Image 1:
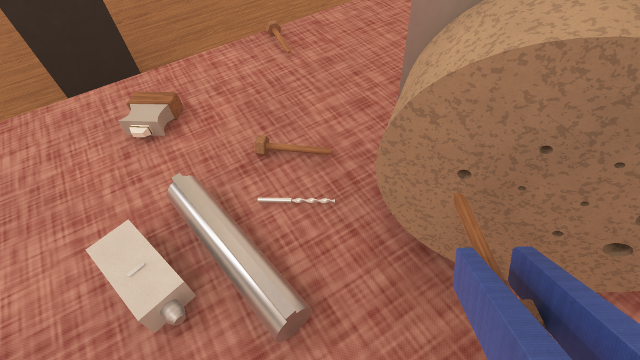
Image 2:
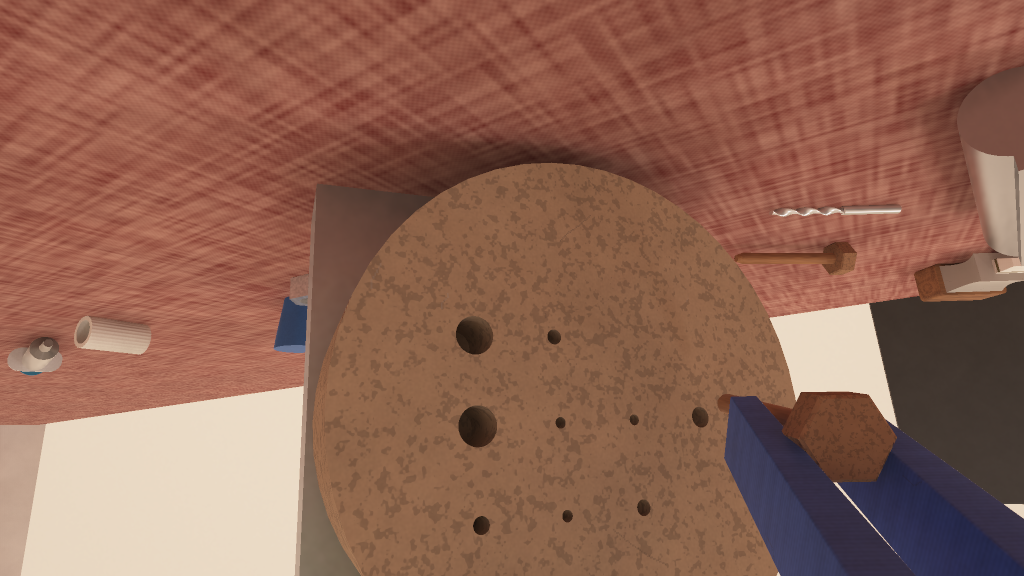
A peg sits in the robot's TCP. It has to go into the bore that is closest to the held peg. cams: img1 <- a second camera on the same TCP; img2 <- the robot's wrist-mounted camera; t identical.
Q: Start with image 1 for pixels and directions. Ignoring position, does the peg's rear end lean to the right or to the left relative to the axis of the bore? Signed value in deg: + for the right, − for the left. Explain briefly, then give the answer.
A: Tip at [457, 195]
30 mm back along its center line: [487, 261]
If it were straight, that would be at [443, 264]
The difference has a component of 41.8 px to the right
At about 3.44 px/mm, that's 41.8 / 3.44 = 12.2 mm
Its rear end leans asin(12.2 / 30) = 24° that way, so its tip points to the left
Answer: 24
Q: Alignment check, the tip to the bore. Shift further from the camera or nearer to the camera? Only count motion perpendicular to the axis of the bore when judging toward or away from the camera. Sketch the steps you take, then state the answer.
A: Image 1: tip at [457, 195], bore at [464, 174]
Image 2: tip at [723, 402], bore at [700, 417]
Let g be the gap along the axis, d the offset away from image 1's camera, and s the offset to the right in image 1
s ≈ -0.8 mm
In image 1 it looks 8.2 mm out along the axis: 0.73 g + 0.68 d = 8.2
In image 2 it looks -2.9 mm across the axis (down is positive): -1.0 d + 0.08 s = -2.9
Solving: g = 8.6 mm, d = 2.8 mm
Answer: nearer
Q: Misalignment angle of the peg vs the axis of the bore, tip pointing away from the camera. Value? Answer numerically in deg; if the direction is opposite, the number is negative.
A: 8
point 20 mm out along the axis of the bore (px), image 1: [456, 215]
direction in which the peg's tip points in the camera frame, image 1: [0.00, -0.65, 0.76]
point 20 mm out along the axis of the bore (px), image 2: [759, 411]
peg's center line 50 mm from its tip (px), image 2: [837, 435]
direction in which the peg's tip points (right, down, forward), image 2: [0.02, 0.10, 0.99]
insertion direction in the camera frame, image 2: [-0.37, 0.27, 0.89]
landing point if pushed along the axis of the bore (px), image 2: [700, 405]
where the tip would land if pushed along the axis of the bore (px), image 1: [461, 179]
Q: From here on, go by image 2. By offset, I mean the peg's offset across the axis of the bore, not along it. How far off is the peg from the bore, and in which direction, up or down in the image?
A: 2.9 mm up
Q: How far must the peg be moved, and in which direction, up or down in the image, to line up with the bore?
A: 2.9 mm down
